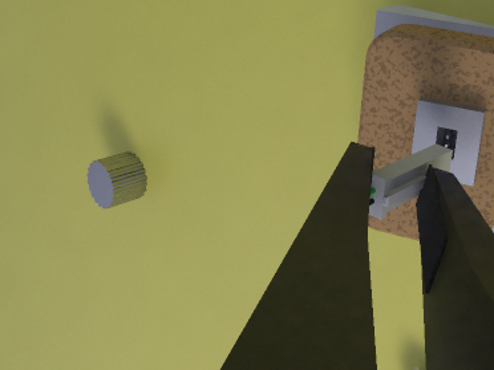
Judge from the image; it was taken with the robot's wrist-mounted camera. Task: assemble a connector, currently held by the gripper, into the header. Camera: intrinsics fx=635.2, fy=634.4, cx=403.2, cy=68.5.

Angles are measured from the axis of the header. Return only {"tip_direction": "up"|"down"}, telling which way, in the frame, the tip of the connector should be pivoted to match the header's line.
{"tip_direction": "up"}
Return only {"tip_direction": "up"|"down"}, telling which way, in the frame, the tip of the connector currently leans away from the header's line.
{"tip_direction": "down"}
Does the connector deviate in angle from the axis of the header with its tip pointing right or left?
right
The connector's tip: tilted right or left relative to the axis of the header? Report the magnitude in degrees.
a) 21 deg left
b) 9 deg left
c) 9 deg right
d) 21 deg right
d
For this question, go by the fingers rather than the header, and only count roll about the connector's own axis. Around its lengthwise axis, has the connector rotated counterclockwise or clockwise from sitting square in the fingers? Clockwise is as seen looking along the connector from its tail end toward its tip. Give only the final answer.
counterclockwise
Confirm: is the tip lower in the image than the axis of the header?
yes
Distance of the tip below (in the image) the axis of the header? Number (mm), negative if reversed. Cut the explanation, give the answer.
0.9
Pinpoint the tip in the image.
(442, 161)
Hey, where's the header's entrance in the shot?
(445, 143)
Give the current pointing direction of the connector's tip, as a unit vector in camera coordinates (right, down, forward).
[0.59, -0.15, 0.79]
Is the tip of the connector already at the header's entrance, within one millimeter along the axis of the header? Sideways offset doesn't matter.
no
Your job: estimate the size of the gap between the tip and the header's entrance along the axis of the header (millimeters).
10.6 mm
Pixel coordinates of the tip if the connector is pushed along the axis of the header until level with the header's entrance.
(451, 147)
